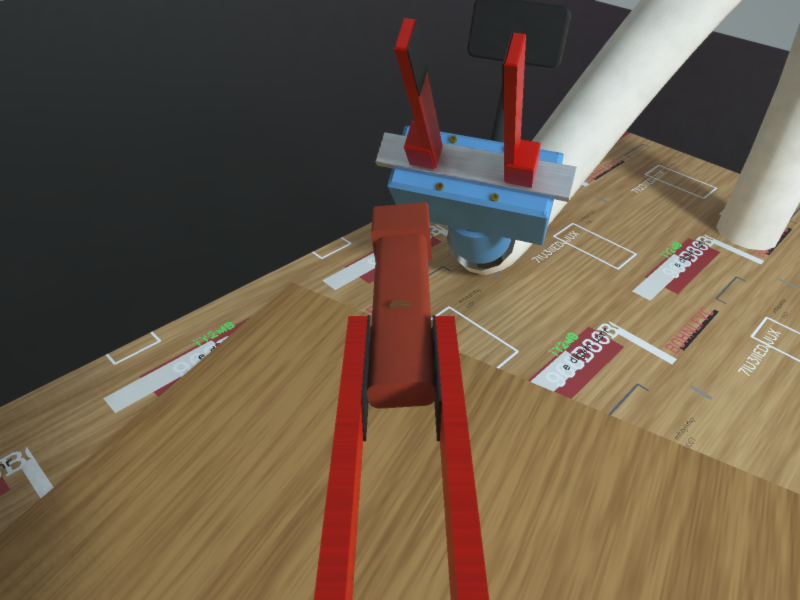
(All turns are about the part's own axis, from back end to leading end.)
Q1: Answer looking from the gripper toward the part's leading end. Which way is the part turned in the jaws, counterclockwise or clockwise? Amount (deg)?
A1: 5° counterclockwise
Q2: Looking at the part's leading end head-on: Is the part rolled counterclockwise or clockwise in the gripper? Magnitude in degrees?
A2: 5° clockwise
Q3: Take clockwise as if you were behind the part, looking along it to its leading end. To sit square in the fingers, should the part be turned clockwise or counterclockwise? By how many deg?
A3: 5° clockwise
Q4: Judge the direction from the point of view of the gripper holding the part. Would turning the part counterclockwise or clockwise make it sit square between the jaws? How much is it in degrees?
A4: 5° clockwise
